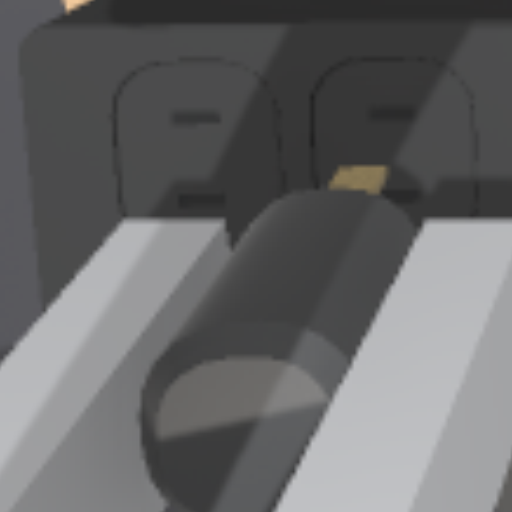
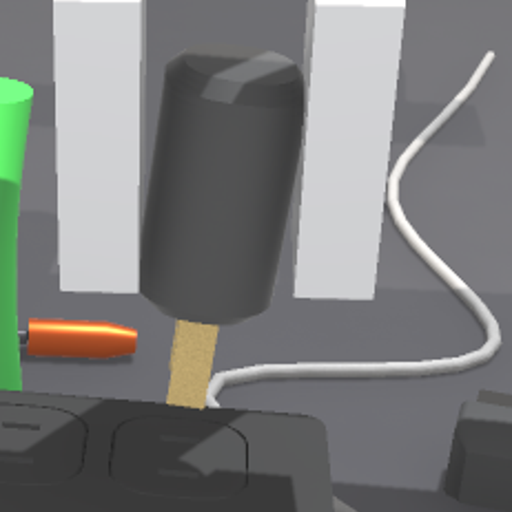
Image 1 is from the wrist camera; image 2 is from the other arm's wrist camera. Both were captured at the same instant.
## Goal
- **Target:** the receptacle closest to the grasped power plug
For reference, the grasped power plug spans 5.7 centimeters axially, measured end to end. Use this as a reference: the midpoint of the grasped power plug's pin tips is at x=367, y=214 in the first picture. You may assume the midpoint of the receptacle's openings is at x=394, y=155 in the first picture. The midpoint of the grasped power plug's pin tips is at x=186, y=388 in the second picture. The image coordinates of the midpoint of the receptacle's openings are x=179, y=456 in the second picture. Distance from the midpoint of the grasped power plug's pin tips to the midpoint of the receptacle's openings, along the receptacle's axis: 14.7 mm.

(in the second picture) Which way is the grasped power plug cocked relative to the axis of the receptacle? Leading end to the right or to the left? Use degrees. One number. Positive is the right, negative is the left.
-4
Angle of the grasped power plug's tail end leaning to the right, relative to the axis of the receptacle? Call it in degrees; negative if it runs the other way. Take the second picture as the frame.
4
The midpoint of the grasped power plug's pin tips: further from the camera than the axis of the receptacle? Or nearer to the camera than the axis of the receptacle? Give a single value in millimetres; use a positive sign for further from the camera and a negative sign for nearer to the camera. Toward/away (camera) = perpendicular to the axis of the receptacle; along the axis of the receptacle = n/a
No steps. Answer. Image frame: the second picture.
-3.1
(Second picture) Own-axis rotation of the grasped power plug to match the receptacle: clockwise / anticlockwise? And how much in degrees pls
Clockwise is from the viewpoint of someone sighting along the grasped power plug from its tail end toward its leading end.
0 deg
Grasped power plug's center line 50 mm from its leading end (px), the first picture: x=265, y=407
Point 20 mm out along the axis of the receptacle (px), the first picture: x=355, y=207
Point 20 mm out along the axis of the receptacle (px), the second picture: x=189, y=352
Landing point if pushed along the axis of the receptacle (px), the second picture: x=178, y=464
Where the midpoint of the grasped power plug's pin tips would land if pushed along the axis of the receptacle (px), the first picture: x=395, y=175
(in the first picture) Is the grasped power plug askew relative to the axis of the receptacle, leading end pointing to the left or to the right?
Left
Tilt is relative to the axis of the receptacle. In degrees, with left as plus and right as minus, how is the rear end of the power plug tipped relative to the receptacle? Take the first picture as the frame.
-4°
